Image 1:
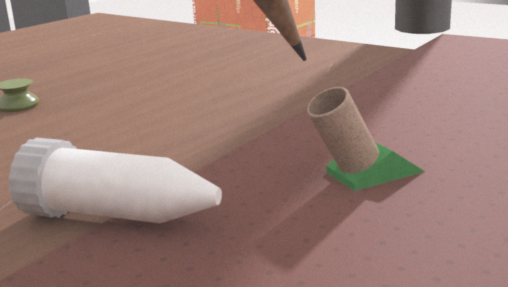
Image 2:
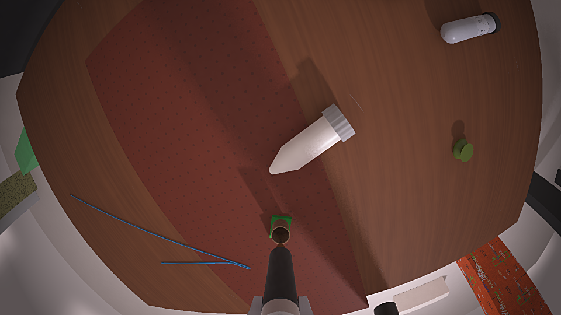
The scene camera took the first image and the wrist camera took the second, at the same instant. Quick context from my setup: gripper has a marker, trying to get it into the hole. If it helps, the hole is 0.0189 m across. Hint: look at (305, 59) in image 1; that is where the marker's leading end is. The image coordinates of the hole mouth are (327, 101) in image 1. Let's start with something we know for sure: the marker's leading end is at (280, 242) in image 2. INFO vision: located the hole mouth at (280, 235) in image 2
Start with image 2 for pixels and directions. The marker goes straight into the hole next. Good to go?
Yes. It's lined up and straight, so guide it straight in.
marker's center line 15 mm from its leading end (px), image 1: (290, 32)
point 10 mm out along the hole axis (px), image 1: (318, 84)
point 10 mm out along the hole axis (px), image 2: (280, 238)
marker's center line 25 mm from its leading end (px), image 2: (280, 251)
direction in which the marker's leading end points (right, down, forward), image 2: [0.00, 0.08, 1.00]
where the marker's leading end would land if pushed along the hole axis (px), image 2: (280, 235)
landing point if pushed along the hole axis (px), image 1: (327, 101)

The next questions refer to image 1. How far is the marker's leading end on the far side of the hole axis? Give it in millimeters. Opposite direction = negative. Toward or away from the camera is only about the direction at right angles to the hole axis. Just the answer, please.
0.1

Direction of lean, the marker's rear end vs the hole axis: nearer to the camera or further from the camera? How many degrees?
0 deg
